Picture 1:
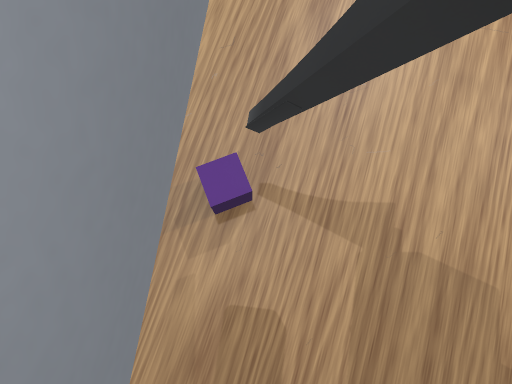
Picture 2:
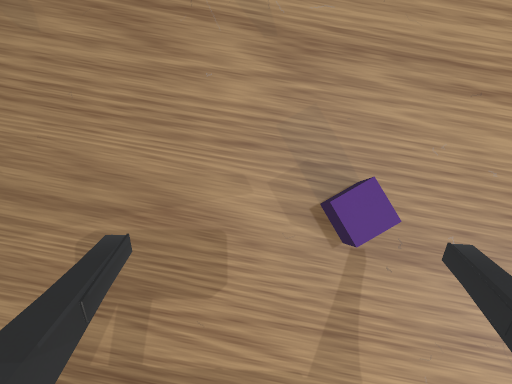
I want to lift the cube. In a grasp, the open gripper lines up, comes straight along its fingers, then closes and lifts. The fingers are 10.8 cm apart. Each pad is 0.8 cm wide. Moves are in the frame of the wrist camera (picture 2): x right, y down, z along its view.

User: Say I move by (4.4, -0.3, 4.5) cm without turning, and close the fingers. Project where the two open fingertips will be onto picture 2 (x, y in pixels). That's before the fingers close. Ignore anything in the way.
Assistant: (256, 222) and (477, 228)

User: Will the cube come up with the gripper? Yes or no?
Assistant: Yes

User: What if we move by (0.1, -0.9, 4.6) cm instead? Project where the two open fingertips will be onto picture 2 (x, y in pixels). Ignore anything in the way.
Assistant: (170, 208) and (390, 214)
